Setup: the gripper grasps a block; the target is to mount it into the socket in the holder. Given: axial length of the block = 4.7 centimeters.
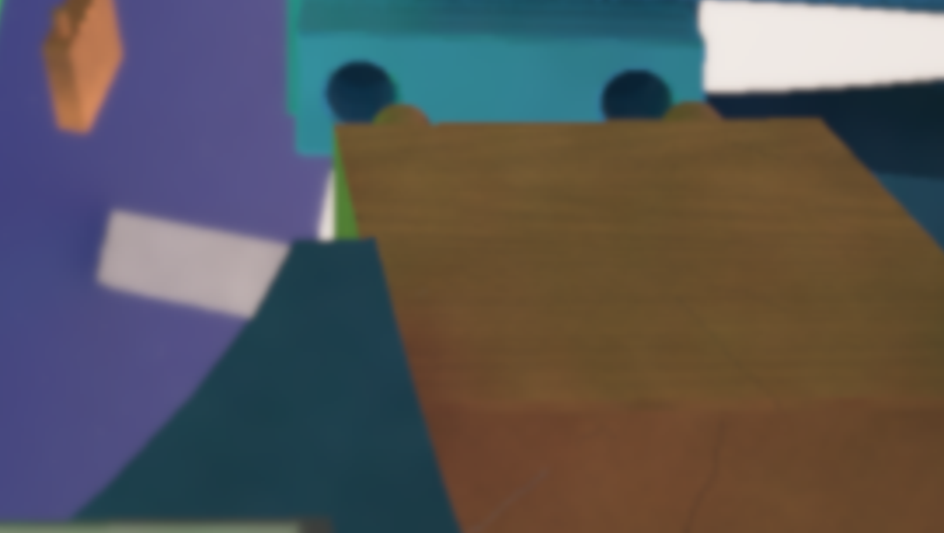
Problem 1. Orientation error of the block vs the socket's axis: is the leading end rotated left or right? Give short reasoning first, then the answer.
Leading end at [544, 129]
30 mm back along its center line: [646, 323]
If it were straight, that would be at [583, 321]
The difference has a component of 62.6 px right
At about 17.59 px/mm, that's 62.6 / 17.59 = 3.6 mm
Its tail end leans asin(3.6 / 30) = 7° that way, so its leading end points left
So: left

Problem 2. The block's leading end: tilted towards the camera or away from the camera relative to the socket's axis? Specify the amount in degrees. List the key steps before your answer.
Leading end at [544, 129]
30 mm back along its center line: [646, 323]
If it were straight, that would be at [583, 321]
The difference has a component of 11.4 px away from the camera
At about 16.38 px/mm, that's 11.4 / 16.38 = 0.7 mm
Its tail end leans asin(0.7 / 30) = 1° that way, so its leading end points towards the camera
So: 1° towards

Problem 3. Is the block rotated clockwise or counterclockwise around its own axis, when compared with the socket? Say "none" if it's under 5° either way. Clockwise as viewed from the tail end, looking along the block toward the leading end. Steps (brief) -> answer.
Across its leading end, its midline runs from [370, 130] to [718, 127]
Matched to the socket, that would run from [370, 130] to [718, 127]
So it's rolled about 0°
So: none

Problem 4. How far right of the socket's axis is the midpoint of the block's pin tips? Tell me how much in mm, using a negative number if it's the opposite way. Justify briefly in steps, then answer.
Leading end at [544, 129], socket at [497, 100]
Gap along the axis ≈ 7.1 mm
Pushed straight in, it lands at [537, 95]
Its miss has a component of 39.9 px right
Scale that way ≈ 12.98 px/mm
Offset = 39.9 / 12.98 = 3.1 mm
So: 3.1
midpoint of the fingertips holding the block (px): [678, 339]
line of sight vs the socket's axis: 20°
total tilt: 7°
